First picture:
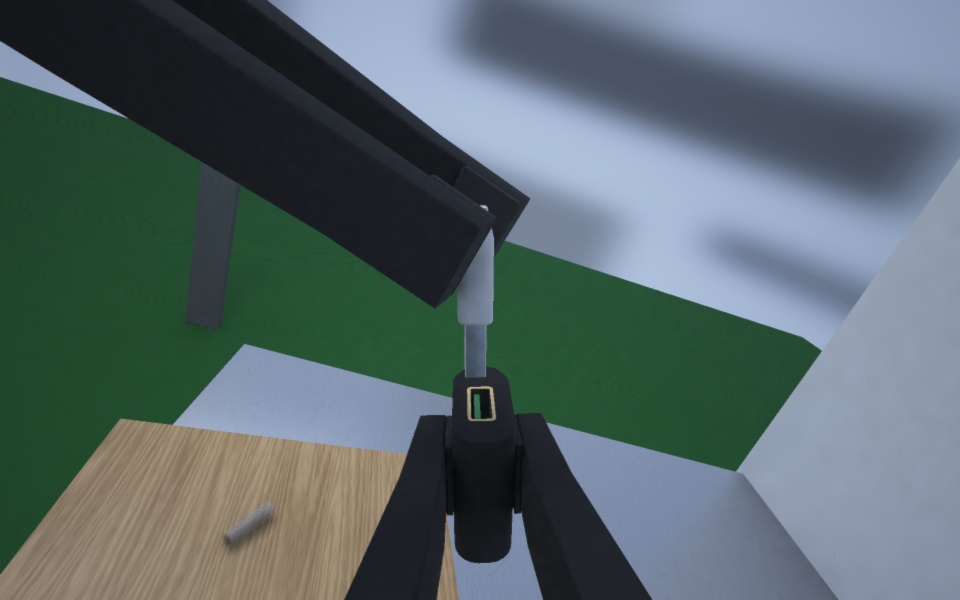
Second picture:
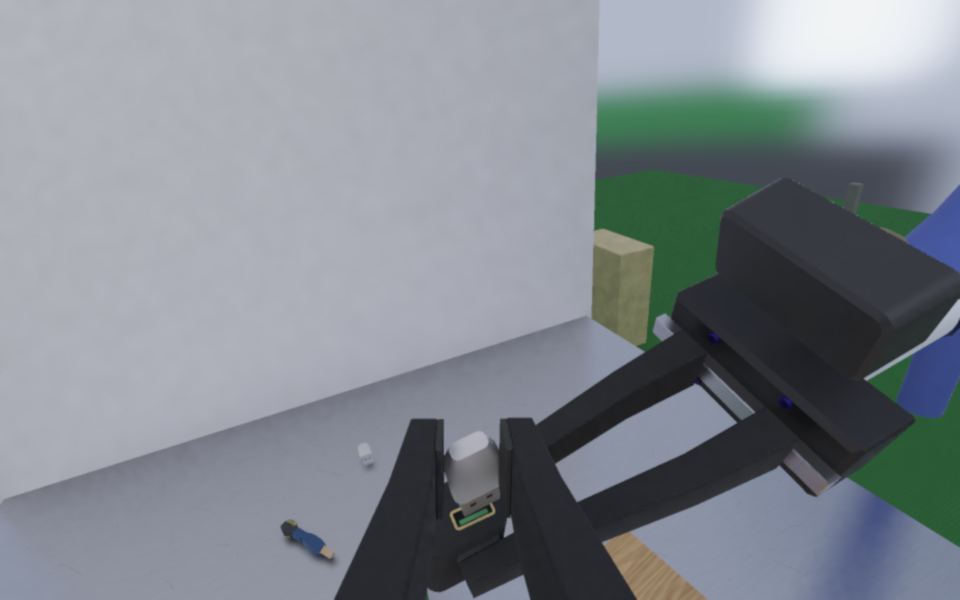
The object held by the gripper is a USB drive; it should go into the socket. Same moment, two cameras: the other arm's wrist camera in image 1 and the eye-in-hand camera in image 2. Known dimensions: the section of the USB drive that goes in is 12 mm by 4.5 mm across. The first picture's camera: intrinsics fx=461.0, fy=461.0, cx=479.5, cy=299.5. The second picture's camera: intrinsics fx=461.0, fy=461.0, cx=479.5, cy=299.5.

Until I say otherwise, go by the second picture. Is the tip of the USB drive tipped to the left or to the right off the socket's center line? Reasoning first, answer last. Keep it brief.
Tip at (479, 500)
30 mm back along its center line: (470, 455)
If it were straight, that would be at (483, 449)
The difference has a component of 13.0 px to the left
At about 3.88 px/mm, that's 13.0 / 3.88 = 3.4 mm
Its back end leans asin(3.4 / 30) = 7° that way, so its tip points to the right
Answer: Right
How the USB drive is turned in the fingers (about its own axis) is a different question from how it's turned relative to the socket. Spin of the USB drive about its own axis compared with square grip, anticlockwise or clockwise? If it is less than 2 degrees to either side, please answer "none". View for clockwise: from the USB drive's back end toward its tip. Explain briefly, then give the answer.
Across its tip, its midline runs from (461, 510) to (497, 491)
Square in the fingers, that would run from (459, 502) to (499, 499)
So it's rolled about 24° anticlockwise
Answer: Anticlockwise
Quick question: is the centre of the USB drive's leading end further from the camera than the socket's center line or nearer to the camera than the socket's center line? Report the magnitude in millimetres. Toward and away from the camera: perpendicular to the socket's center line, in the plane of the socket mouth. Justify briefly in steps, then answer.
The second picture: tip at (479, 500), socket at (472, 512)
The first picture: tip at (474, 367), socket at (480, 403)
Let g be the gap along the axis, d the offset away from the second picture's camera, and s the offset to the right in the second picture
s ≈ 1.9 mm
In the second picture it looks 3.4 mm out along the axis: 0.38 g + 0.92 d - 0.01 s = 3.4
In the first picture it looks 7.9 mm out along the axis: 0.82 g - 0.26 d - 0.51 s = 7.9
Solving: g = 10.6 mm, d = -0.7 mm
Answer: 0.7 mm nearer
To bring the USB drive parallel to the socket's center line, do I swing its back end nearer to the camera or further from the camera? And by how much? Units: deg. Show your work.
Tip at (479, 500)
30 mm back along its center line: (470, 455)
If it were straight, that would be at (483, 449)
The difference has a component of 6.1 px nearer to the camera
At about 3.58 px/mm, that's 6.1 / 3.58 = 1.7 mm
Its back end leans asin(1.7 / 30) = 3° that way, so its tip points further from the camera
Answer: 3 degrees further
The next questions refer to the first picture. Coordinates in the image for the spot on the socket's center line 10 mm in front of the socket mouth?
(481, 366)
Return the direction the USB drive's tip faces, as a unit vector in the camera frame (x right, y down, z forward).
[0.00, 0.97, 0.25]
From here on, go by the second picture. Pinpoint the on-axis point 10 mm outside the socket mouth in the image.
(473, 498)
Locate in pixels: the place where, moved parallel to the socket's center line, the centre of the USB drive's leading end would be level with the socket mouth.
(478, 515)
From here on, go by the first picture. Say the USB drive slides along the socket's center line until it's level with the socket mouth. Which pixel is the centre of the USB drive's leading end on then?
(474, 406)
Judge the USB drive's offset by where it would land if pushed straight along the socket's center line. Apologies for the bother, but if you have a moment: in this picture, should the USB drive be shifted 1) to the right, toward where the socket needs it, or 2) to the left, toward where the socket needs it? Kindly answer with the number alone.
1
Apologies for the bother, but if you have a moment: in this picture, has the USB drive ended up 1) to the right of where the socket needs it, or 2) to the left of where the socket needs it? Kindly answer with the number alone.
2
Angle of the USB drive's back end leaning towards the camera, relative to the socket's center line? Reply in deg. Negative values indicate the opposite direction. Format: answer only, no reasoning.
-7
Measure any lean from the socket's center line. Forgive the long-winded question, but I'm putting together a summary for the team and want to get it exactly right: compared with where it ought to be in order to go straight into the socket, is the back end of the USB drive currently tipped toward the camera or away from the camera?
Away
